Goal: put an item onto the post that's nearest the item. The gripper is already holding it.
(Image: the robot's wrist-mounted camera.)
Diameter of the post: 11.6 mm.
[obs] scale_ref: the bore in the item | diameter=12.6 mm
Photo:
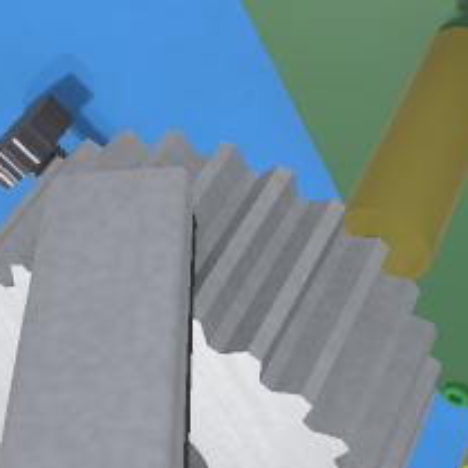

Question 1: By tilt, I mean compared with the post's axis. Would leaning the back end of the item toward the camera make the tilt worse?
Yes
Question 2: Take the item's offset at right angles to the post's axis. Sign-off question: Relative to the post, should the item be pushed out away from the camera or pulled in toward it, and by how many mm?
Out away from the camera, 8 mm
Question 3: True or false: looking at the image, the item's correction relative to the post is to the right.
True
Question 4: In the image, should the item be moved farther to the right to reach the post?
Yes
